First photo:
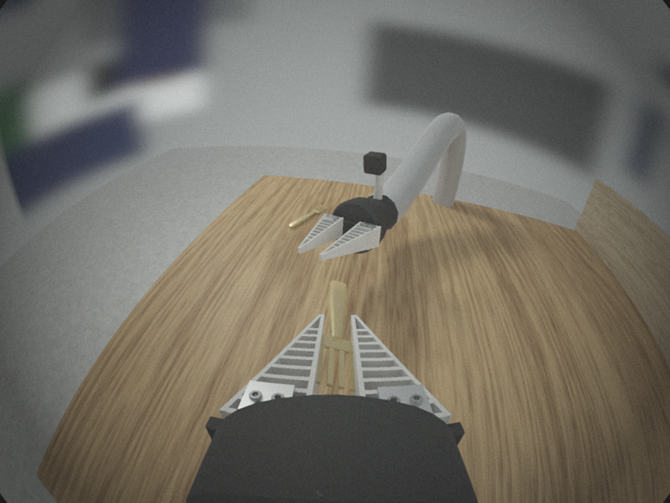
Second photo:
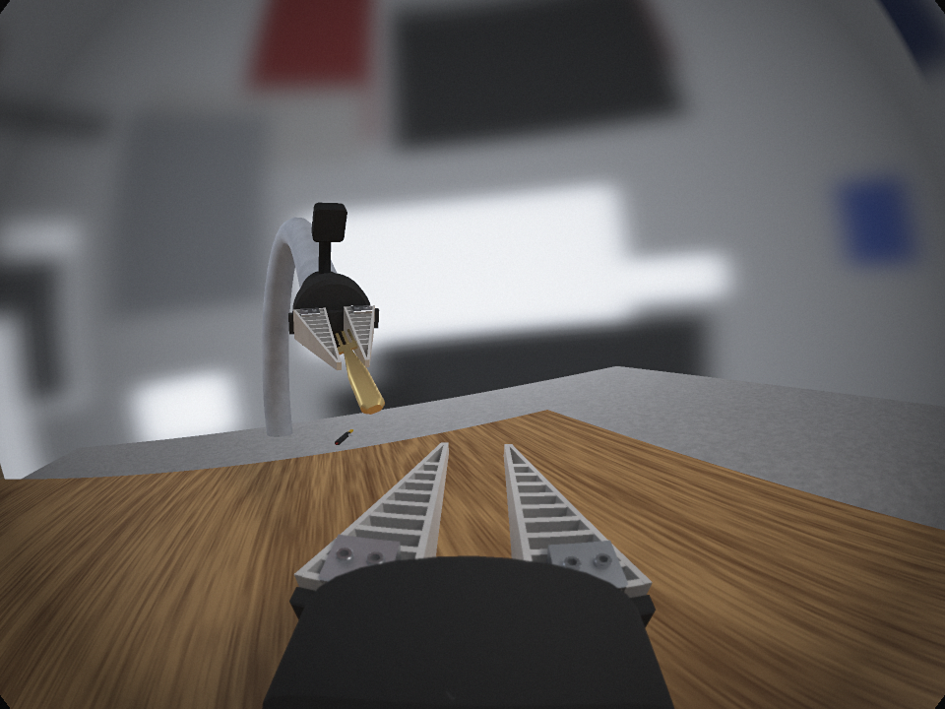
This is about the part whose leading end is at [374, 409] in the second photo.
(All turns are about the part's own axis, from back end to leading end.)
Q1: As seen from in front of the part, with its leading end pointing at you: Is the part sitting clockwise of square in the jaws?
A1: No
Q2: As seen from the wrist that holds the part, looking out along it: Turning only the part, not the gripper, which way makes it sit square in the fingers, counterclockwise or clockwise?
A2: Counterclockwise
